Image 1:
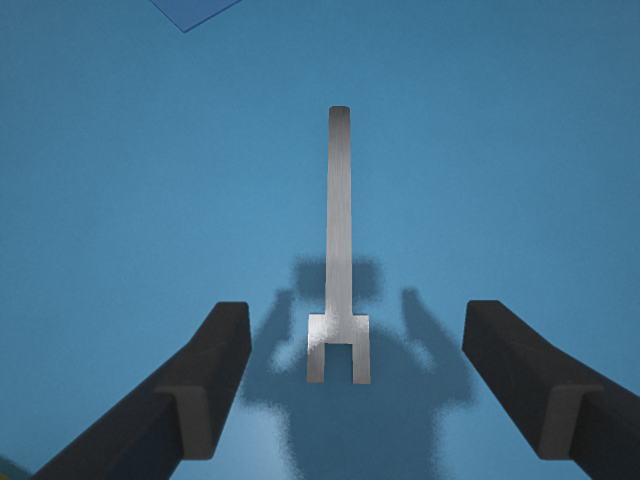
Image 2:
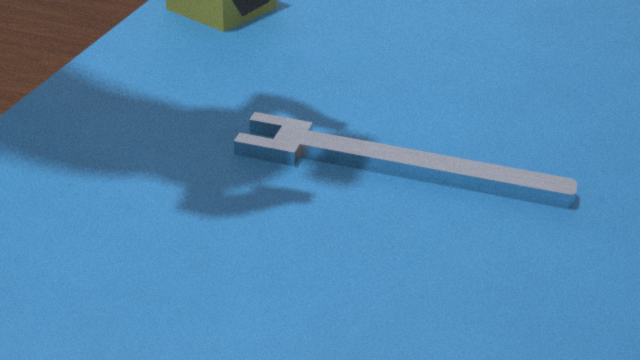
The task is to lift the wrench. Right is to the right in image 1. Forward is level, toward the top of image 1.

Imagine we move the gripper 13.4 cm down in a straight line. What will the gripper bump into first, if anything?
The table
